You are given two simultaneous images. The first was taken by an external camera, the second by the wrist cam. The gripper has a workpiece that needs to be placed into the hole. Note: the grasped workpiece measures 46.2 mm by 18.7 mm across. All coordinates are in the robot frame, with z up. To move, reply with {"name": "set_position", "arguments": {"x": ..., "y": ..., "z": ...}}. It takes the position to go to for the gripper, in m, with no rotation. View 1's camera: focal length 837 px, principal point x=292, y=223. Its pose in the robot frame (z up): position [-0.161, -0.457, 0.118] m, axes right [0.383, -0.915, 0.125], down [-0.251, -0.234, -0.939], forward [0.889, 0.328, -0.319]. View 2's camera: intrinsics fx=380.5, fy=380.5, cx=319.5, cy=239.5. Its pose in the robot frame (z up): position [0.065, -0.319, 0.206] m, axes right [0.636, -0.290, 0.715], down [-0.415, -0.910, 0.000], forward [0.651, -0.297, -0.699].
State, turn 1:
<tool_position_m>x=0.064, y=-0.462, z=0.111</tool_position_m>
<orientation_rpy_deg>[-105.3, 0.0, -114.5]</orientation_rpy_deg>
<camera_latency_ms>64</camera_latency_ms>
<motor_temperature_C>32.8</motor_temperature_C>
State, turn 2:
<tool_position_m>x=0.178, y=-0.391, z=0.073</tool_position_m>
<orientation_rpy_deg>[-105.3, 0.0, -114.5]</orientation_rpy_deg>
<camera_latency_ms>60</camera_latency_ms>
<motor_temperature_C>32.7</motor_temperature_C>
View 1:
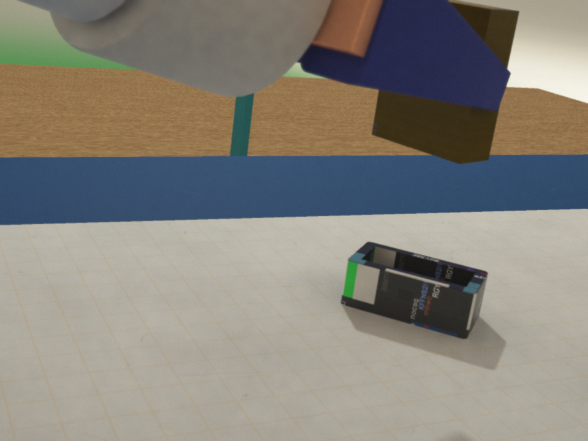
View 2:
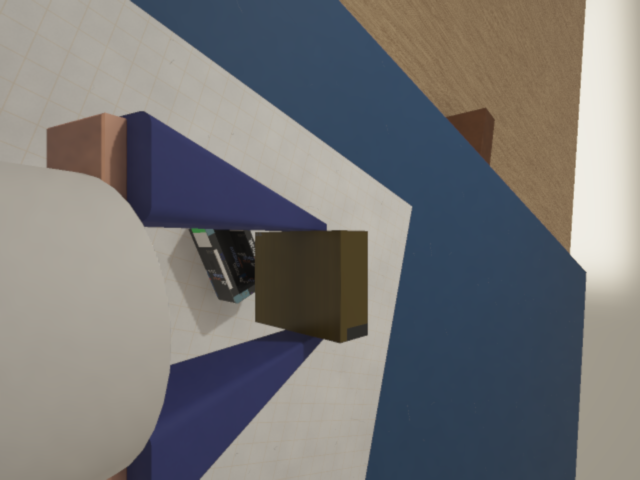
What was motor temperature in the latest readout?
32.7 C
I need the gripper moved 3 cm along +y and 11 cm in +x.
{"name": "set_position", "arguments": {"x": 0.288, "y": -0.361, "z": 0.073}}
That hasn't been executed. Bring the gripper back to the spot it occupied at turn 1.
{"name": "set_position", "arguments": {"x": 0.064, "y": -0.462, "z": 0.111}}
